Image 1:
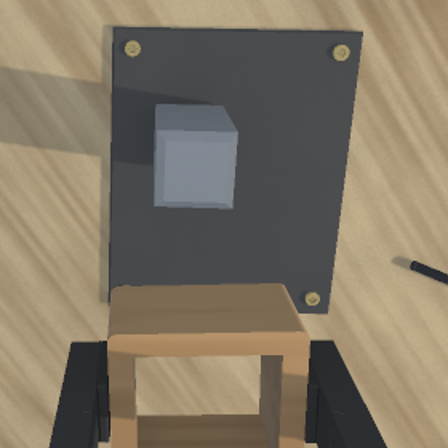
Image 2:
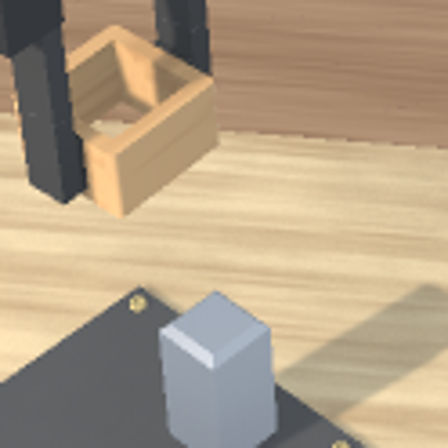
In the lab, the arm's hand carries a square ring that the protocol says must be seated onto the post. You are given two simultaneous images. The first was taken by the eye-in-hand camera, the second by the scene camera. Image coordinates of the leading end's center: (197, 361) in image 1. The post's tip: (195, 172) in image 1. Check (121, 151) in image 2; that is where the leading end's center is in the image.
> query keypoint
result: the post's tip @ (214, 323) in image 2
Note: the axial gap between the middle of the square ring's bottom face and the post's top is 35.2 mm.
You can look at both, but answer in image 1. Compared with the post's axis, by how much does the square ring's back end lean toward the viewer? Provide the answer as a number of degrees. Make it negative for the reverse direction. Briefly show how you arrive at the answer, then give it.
If it were straight, the square ring would be seen about 31° from end-on
It's seen about 31° from end-on
Its back end leans 31 - 31 = 0°
Final answer: 0

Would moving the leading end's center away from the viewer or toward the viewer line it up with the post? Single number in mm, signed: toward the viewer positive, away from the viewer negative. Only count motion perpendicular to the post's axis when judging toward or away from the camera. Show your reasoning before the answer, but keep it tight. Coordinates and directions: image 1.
Image 1: leading end at (197, 361), post at (195, 172)
Image 2: leading end at (121, 151), post at (214, 323)
Let g be the gap along the axis, d the offset away from image 1's camera, and s the offset to the right in image 1
s ≈ -6.1 mm
In image 1 it looks 35.2 mm out along the axis: 0.27 g + 0.96 d + 0.07 s = 35.2
In image 2 it looks 40.1 mm out along the axis: 0.71 g + 0.43 d - 0.56 s = 40.1
Solving: g = 35.2 mm, d = 27.2 mm
Final answer: 27.2

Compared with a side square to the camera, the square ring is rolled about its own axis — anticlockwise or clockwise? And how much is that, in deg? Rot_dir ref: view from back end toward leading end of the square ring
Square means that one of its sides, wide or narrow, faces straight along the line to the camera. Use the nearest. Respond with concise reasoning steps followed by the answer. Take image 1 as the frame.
Across its leading end, its midline runs from (113, 362) to (282, 359)
Square to the camera, that would run from (114, 373) to (282, 349)
So it's rolled about 8° clockwise
Final answer: 8 deg clockwise

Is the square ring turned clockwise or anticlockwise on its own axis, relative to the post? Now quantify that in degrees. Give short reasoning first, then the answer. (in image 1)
Across its leading end, its midline runs from (113, 362) to (282, 359)
Matched to the post, that would run from (113, 358) to (282, 363)
So it's rolled about 3° anticlockwise
Final answer: 3 deg anticlockwise
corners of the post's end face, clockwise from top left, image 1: (165, 141), (229, 142), (225, 203), (163, 201)
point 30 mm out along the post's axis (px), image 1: (206, 215)
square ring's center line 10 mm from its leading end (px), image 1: (202, 390)
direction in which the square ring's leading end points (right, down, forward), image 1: [0.04, -0.31, 0.95]
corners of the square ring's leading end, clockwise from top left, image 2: (20, 158), (121, 85), (222, 143), (121, 220)
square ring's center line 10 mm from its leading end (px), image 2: (117, 117)
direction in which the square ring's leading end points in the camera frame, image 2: [0.04, 0.76, 0.65]
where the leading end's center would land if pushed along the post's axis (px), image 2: (134, 264)
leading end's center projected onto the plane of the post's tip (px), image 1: (187, 284)

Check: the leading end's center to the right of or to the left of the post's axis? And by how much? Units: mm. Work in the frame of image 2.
17.0 mm left
